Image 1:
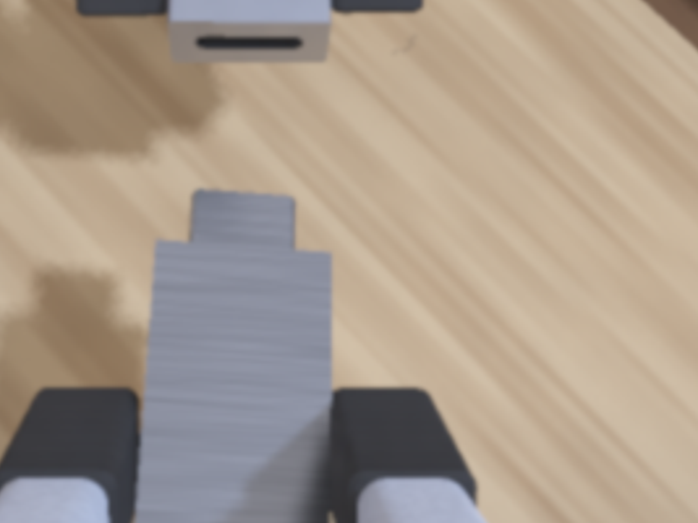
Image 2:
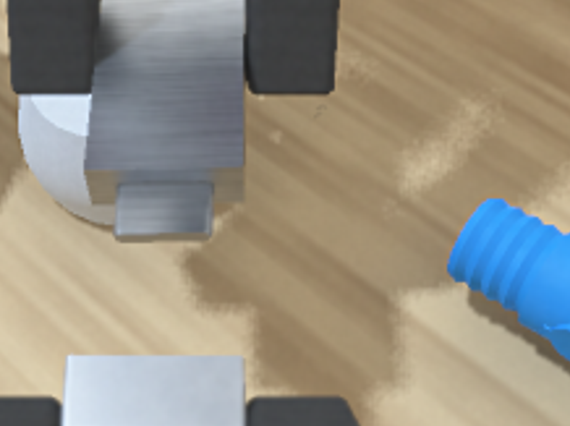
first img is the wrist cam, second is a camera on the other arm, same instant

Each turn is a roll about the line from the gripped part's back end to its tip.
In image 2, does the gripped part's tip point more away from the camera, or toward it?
Toward
